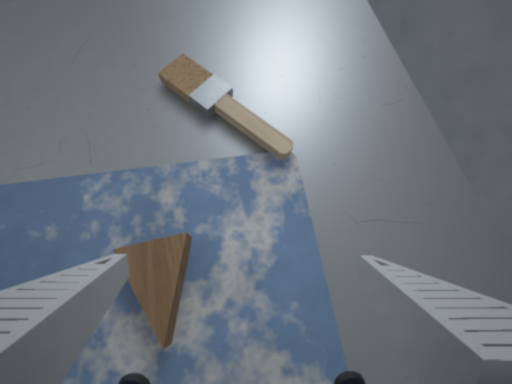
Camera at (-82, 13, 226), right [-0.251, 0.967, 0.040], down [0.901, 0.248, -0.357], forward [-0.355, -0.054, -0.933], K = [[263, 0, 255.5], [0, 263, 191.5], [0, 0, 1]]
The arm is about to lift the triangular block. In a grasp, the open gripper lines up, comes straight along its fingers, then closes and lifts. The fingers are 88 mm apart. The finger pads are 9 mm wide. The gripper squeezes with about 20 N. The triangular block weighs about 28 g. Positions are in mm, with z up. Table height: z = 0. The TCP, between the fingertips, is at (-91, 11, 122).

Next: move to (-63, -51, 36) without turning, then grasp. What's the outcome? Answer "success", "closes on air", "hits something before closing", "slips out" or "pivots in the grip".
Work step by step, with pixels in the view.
Open fingertips: (75, 295) and (210, 295)
Their height above the table: 36 mm
Way in: clear.
Between the pads: nothing. They close 12 mm short of it.
Answer: closes on air
